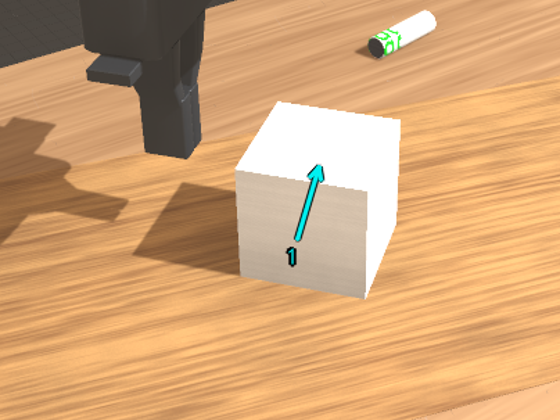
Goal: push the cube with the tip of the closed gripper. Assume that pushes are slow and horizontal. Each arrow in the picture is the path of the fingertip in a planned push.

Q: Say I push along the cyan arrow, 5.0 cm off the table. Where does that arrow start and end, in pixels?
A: From (297, 238) to (318, 167)

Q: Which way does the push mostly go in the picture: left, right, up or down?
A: up

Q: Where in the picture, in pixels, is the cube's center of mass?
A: (320, 198)

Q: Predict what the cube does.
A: It slides along with almost no turn.
